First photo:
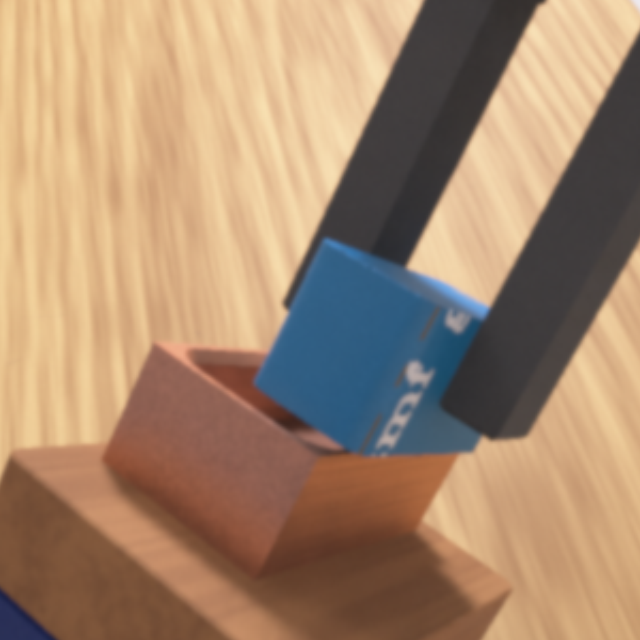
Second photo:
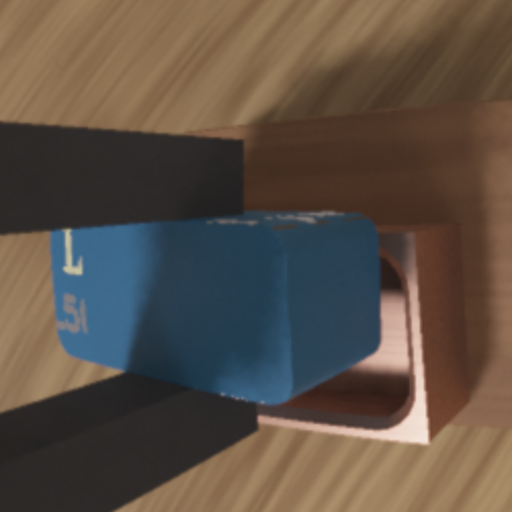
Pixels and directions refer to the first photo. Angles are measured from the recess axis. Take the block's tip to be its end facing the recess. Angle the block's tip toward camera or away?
away

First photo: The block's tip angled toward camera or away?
toward

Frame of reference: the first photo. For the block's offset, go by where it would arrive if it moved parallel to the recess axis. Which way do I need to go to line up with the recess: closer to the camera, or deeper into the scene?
Deeper into the scene.

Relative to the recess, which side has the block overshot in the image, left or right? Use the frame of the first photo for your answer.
Right

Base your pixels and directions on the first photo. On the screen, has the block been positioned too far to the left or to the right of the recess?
It has been positioned too far to the right.

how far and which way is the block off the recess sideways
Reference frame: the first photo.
9.6 mm right
